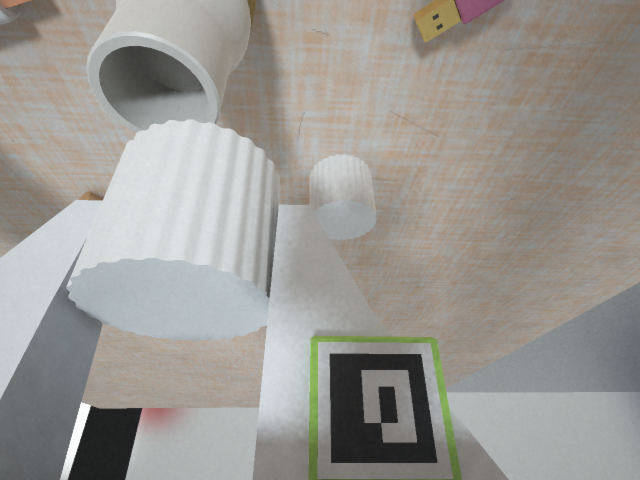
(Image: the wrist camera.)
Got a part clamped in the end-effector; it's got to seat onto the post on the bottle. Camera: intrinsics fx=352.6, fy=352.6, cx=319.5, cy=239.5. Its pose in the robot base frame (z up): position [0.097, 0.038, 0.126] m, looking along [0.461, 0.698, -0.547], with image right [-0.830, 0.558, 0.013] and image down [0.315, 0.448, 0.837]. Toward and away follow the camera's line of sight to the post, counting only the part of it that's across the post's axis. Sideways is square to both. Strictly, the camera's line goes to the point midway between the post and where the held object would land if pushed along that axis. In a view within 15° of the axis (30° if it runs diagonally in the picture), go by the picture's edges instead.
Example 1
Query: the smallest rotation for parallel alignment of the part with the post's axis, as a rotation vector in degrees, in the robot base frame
[-1, 2, 0]

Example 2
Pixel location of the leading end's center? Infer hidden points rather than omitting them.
[205, 183]

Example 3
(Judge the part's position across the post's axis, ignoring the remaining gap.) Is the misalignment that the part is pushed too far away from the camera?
Yes

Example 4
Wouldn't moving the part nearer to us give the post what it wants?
Yes

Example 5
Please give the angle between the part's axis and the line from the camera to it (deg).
48 deg

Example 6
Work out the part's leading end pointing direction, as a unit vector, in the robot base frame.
[0.03, 0.01, -1.00]

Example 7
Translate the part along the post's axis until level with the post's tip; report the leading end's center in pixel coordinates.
[217, 129]

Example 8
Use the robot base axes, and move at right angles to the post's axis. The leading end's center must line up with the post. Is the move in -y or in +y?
-y

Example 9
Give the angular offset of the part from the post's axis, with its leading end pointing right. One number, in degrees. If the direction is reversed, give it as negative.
0

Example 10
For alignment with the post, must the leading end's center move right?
No

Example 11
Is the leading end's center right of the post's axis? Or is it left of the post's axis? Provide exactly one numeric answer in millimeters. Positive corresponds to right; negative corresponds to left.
13.8

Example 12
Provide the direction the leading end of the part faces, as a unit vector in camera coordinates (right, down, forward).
[-0.03, -0.82, 0.57]

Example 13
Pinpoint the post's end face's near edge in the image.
[166, 44]

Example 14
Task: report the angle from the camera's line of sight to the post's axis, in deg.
41 deg

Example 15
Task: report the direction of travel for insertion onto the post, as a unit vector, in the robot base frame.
[0.00, 0.00, -1.00]

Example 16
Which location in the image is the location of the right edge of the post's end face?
[215, 120]

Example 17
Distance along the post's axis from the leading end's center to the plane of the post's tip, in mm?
17.1 mm

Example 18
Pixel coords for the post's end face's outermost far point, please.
[148, 137]

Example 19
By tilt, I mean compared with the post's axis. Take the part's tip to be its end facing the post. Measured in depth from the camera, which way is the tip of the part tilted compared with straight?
Away from the camera

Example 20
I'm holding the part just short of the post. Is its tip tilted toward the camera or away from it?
Away from the camera.
